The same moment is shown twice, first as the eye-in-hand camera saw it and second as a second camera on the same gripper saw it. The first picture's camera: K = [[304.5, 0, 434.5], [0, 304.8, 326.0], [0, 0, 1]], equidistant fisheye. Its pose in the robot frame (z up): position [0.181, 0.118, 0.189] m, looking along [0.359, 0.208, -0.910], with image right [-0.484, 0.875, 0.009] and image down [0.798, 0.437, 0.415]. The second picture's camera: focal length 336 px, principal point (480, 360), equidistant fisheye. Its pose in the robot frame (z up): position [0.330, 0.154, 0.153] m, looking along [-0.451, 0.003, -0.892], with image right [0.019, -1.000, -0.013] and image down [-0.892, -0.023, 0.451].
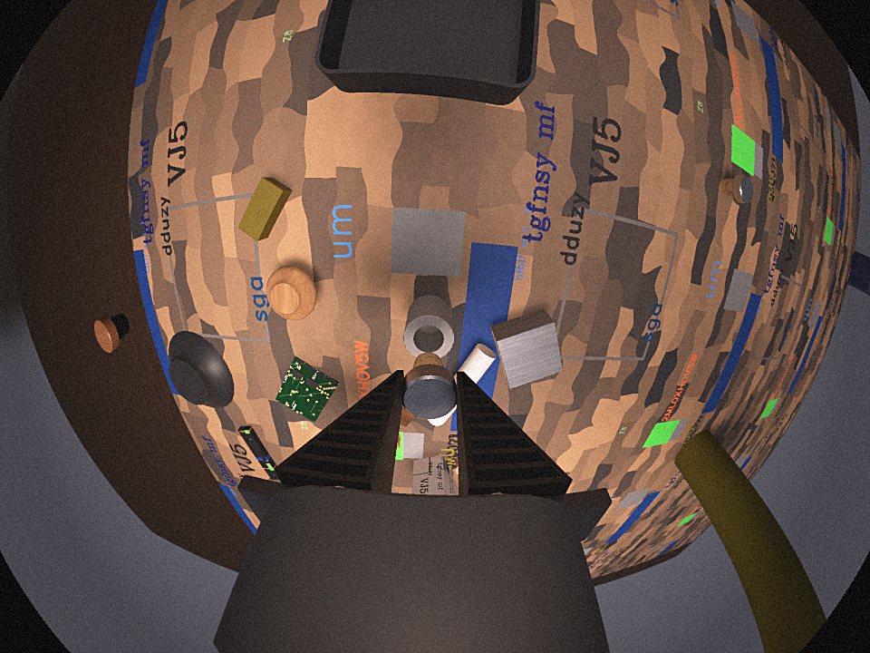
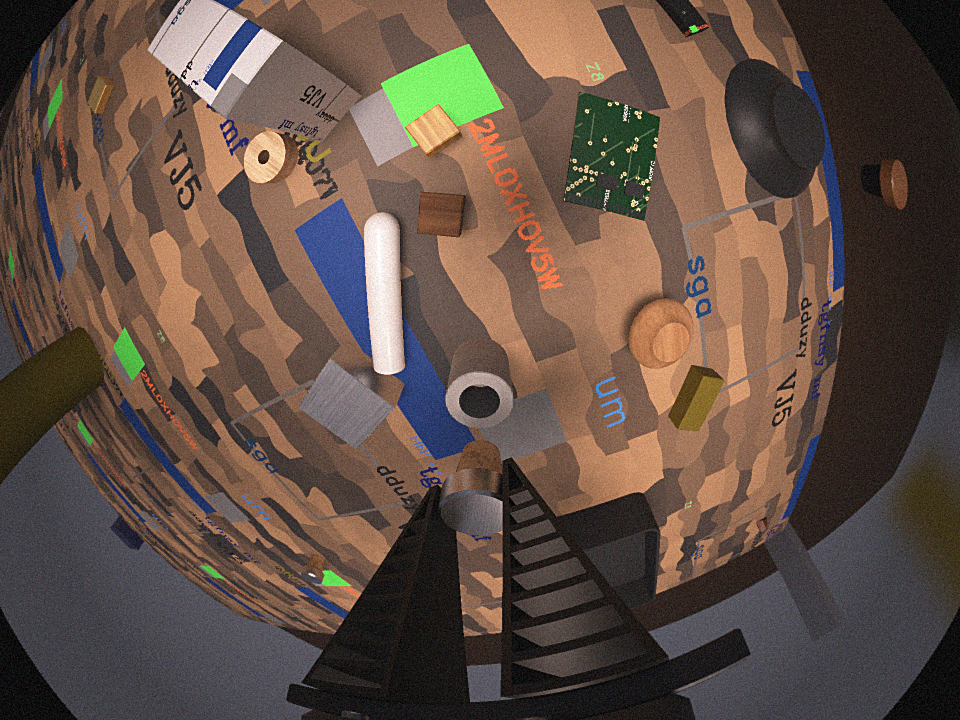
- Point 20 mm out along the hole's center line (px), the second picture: (478, 431)
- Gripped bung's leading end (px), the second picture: (481, 454)
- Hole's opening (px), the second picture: (479, 401)
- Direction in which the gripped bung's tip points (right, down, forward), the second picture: [0.05, -0.46, 0.89]
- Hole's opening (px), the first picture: (428, 339)

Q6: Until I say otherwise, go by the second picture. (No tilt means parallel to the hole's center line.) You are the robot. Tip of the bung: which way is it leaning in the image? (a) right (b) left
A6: a

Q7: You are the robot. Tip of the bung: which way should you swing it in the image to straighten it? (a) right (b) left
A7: b

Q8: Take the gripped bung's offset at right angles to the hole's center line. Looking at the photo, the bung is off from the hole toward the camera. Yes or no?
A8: No

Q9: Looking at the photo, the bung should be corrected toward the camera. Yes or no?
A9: Yes
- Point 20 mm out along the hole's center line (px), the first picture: (428, 357)

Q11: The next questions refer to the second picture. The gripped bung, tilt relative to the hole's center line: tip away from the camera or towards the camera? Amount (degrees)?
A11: Towards, 1°
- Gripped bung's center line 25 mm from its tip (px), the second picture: (477, 510)
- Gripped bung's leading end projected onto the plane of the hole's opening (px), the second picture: (481, 405)
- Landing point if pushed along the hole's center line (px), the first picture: (428, 335)
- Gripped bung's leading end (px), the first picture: (427, 364)
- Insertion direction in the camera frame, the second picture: [0.01, -0.45, 0.89]
